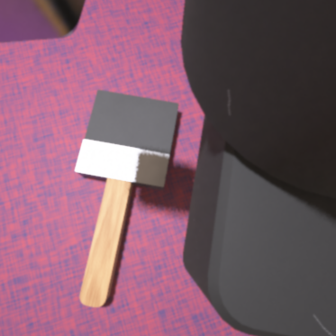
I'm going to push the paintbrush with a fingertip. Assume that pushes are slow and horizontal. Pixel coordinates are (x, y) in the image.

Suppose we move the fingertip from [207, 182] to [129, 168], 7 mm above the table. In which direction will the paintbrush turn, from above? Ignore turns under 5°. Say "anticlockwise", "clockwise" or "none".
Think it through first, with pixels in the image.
In the image, it goes mostly left.
The center of mass is at [123, 168].
The push's line passes through the center of mass.
Pushing left, through the center of mass, slides it with almost no turn.
Answer: none
